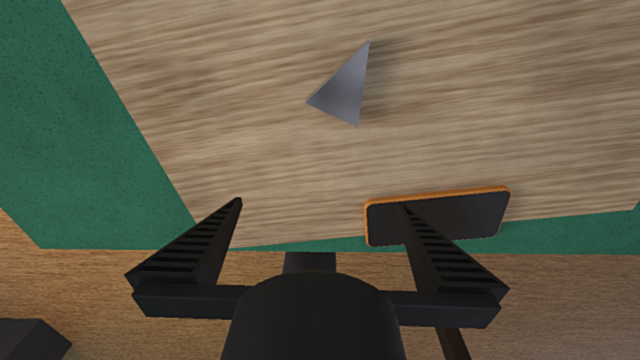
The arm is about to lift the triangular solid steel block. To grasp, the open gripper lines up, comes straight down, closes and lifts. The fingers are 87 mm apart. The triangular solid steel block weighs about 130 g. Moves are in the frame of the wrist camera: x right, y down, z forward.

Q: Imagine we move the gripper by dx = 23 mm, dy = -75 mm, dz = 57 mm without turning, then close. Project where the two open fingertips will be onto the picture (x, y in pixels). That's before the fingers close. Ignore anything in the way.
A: (293, 100) and (403, 103)

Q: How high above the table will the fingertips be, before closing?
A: 5 mm

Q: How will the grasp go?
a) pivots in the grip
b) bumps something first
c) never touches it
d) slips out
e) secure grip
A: e
